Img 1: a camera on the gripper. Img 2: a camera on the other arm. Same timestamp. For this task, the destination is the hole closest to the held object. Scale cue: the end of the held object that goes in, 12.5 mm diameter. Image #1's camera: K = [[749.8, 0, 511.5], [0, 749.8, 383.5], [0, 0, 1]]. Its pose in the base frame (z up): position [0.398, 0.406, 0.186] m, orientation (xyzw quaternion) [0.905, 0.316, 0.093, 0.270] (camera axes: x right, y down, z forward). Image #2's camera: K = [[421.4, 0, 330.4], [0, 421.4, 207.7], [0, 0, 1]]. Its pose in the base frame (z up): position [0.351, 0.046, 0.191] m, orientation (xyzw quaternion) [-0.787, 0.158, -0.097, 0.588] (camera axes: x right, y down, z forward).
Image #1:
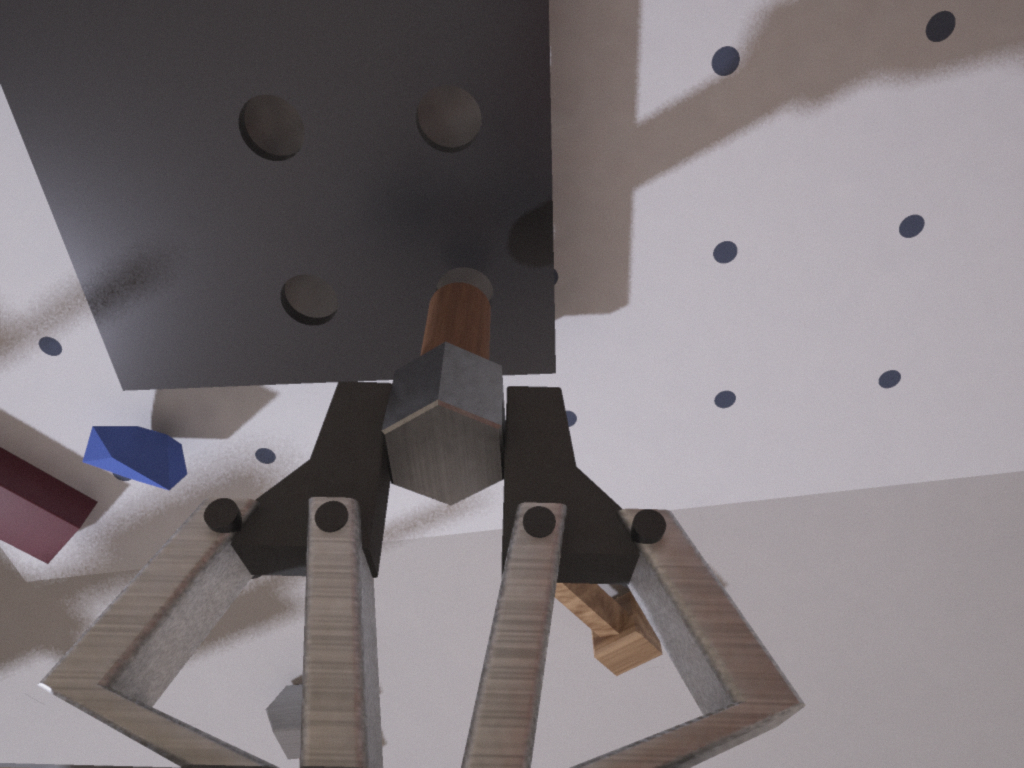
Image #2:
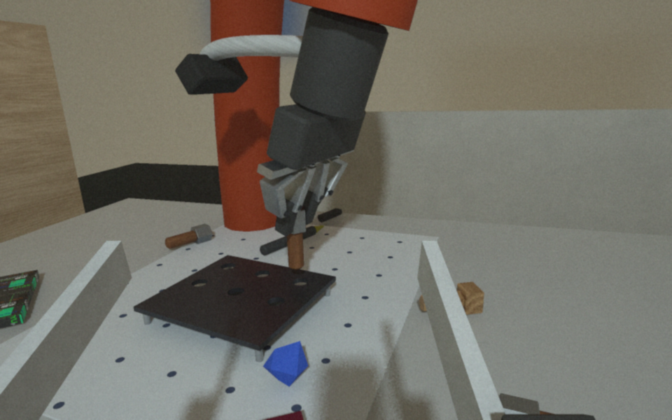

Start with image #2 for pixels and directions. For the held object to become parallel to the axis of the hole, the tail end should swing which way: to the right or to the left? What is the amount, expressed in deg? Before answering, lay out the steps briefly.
Tip at (296, 267)
30 mm back along its center line: (294, 231)
If it were straight, that would be at (294, 231)
The difference has a component of 0.4 px to the right
At about 1.3 px/mm, that's 0.4 / 1.3 = 0.3 mm
Its tail end leans asin(0.3 / 30) = 1° that way, so its tip points to the left
So: 1° left

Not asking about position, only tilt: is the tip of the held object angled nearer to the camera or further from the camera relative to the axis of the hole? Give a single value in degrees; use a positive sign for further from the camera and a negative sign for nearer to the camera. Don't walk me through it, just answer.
0

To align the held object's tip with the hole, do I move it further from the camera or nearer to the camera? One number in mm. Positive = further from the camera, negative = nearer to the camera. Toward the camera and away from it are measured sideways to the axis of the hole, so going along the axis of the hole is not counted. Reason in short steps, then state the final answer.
Image #2: tip at (296, 267), hole at (300, 281)
Image #1: tip at (460, 306), hole at (464, 293)
Let g be the gap along the axis, d the offset away from image #2's camera, and s the offset to the right in image #2
s ≈ -2.6 mm
In image #2 it looks 11.5 mm out along the axis: 0.89 g + 0.45 d = 11.5
In image #1 it looks 2.7 mm out along the axis: 0.45 g - 0.62 d + 0.64 s = 2.7
Solving: g = 12.1 mm, d = 1.7 mm
So: -1.7

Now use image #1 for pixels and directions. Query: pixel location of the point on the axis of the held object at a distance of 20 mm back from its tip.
(455, 357)

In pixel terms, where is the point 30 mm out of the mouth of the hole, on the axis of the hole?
(455, 365)

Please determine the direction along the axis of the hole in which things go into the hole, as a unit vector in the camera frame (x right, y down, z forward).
[0.00, -0.55, 0.84]

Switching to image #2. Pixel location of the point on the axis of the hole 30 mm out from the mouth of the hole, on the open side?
(298, 246)

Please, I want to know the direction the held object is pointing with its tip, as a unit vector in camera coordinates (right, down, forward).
[0.02, 0.96, 0.28]

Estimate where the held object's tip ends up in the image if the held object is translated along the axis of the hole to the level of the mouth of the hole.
(297, 280)

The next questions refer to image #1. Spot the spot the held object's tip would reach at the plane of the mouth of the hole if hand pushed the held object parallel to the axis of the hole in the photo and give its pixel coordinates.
(463, 281)

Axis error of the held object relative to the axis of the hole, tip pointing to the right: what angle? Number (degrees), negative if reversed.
-1

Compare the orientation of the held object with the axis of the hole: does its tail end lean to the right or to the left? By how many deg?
1° right
